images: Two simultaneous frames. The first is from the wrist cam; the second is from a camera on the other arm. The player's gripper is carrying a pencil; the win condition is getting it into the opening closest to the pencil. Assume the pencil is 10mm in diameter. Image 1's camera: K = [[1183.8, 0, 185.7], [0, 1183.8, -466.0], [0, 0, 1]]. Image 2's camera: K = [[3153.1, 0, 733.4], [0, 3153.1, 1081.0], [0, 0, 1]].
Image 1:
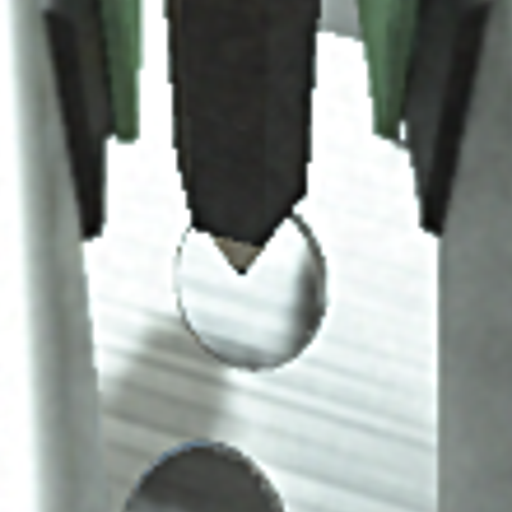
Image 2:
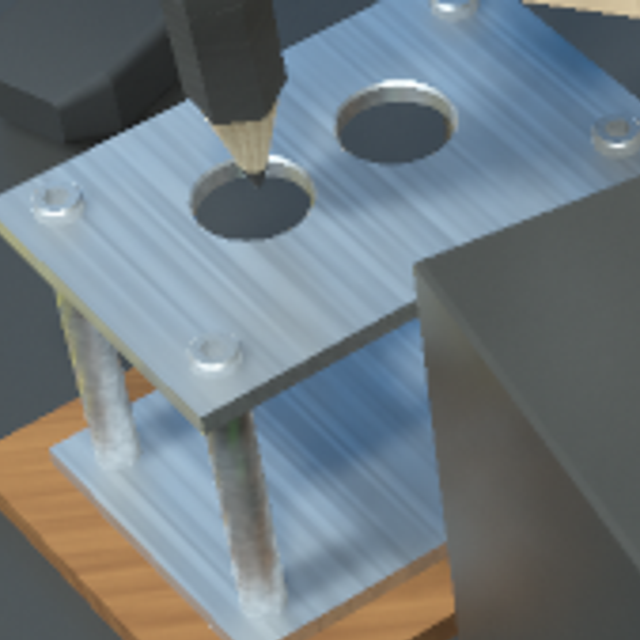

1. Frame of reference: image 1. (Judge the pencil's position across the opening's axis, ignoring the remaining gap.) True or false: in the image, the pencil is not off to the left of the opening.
False
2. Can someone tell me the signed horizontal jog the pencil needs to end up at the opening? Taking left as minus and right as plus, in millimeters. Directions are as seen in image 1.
+1.2 mm
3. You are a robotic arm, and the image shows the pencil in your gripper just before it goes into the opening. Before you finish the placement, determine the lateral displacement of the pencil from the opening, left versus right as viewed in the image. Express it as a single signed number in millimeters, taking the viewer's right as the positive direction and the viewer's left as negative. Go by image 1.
-1.2 mm
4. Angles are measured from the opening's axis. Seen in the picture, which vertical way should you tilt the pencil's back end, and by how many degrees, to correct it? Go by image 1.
Down, 10°
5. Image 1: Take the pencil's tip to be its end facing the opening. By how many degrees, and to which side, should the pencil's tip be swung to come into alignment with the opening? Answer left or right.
8 degrees, left
